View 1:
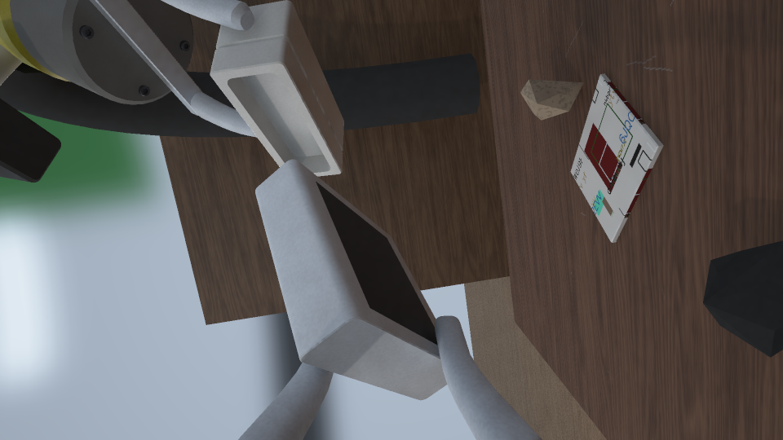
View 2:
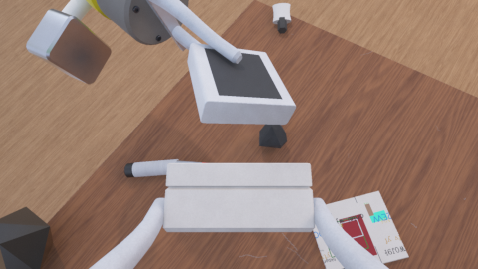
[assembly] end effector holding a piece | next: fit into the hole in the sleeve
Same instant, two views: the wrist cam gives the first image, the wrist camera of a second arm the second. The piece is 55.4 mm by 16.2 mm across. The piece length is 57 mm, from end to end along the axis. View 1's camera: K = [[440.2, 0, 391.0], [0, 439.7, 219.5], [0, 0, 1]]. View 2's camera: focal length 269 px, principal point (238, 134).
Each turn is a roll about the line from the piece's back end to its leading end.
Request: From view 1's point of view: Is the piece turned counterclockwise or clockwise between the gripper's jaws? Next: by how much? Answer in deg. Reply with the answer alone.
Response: Counterclockwise, 34°
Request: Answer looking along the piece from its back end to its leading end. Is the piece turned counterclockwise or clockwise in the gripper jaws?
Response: Counterclockwise
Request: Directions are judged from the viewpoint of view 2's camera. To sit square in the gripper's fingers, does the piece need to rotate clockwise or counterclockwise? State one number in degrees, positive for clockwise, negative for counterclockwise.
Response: -34
